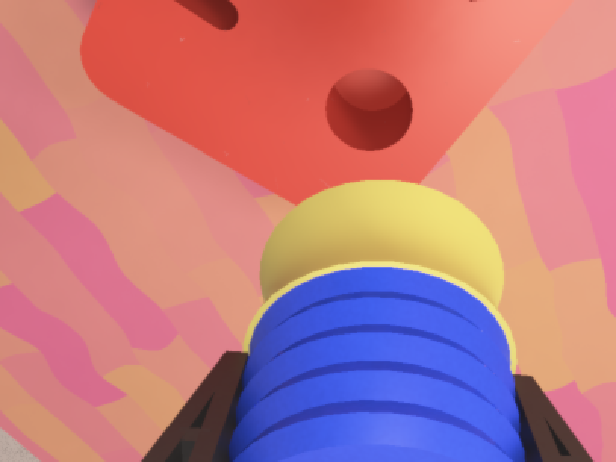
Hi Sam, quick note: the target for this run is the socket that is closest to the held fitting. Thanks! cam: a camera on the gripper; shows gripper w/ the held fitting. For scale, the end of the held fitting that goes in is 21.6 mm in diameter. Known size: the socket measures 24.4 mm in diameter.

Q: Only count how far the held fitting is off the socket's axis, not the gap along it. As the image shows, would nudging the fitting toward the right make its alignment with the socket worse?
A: Yes
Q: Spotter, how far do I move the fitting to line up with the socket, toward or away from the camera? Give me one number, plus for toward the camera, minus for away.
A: -5 mm
